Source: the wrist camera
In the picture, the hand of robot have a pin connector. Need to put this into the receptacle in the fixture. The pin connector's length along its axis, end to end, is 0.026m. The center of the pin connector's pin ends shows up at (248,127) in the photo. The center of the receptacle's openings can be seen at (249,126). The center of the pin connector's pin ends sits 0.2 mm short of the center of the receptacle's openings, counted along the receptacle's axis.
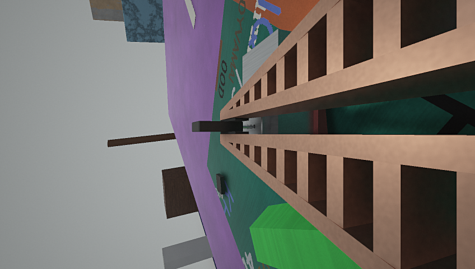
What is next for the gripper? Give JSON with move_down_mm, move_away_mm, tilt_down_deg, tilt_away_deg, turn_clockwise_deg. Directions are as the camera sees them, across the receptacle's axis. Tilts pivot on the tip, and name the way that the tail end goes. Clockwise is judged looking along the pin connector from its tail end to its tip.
{"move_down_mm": -0.2, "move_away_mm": 0.0, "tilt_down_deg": 0, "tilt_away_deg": 0, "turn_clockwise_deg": 0}
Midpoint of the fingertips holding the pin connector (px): (226,127)
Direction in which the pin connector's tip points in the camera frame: [0.93, 0.00, 0.37]
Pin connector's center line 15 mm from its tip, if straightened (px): (219,126)
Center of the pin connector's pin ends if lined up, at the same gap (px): (248,126)
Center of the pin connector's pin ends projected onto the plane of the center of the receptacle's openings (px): (249,127)
